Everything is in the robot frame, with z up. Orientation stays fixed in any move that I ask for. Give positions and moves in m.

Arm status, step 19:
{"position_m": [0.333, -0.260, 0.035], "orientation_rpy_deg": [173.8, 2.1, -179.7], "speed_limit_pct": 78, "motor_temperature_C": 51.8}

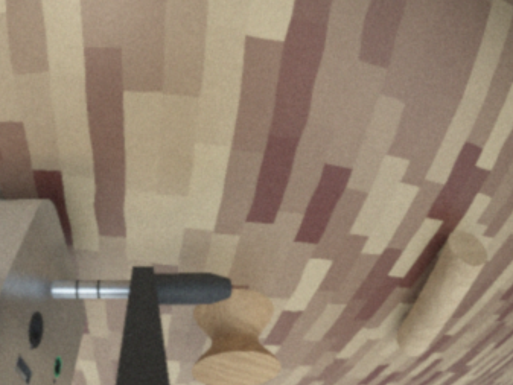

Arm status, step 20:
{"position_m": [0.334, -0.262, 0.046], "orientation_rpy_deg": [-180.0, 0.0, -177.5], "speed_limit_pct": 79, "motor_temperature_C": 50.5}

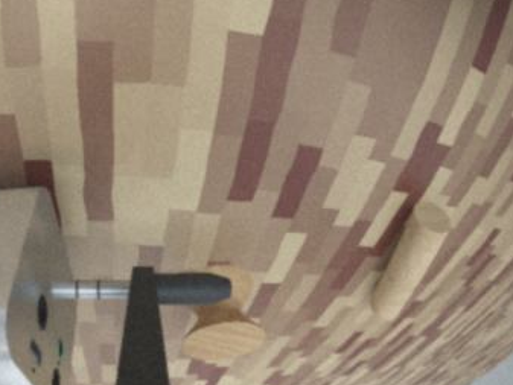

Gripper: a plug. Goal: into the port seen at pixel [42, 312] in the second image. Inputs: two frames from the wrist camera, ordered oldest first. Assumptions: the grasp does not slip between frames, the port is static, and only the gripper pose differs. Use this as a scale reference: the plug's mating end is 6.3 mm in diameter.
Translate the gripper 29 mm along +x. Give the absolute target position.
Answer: [0.363, -0.262, 0.046]
